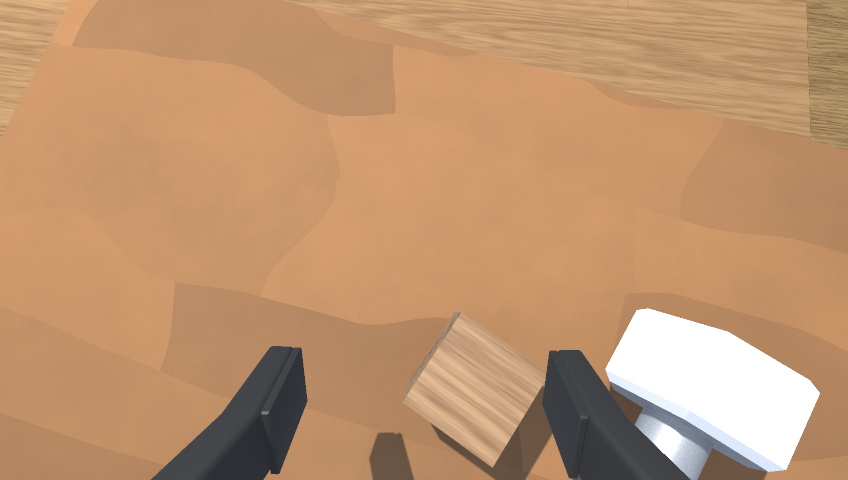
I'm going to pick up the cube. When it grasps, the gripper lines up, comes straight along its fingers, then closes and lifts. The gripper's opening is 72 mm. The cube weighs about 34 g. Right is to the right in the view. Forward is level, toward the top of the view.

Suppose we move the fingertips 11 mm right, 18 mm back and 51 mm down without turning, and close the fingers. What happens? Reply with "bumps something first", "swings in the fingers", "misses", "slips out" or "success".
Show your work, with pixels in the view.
Open fingertips: (364, 401) and (538, 403)
Their height above the table: 14 mm
Way in: clear.
The fingers overlap it by 29 mm from their tips.
Width at the pads: 46 mm
Once gripped, the pads press on it about 15° from head-on.
Weight: about 34 g
Center of mass: (470, 378)
The pads can hold that.
Answer: success

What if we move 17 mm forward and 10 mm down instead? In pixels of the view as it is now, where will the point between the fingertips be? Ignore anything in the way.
(424, 318)
